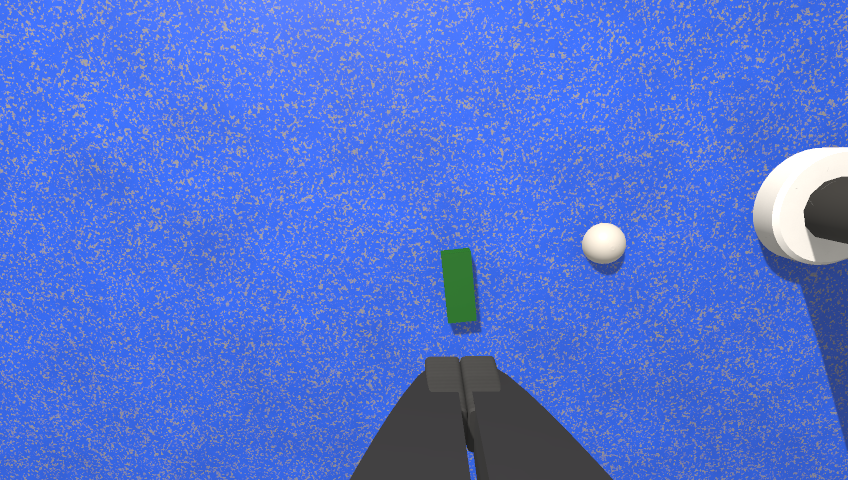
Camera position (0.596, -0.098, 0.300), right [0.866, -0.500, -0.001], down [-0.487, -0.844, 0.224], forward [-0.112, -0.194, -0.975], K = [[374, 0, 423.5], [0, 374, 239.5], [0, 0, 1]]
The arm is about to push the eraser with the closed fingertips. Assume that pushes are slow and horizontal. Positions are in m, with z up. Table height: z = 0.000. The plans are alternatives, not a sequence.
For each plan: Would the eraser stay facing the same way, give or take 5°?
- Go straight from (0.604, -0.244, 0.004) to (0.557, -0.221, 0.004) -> No.
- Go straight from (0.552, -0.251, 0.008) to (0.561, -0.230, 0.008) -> Yes.
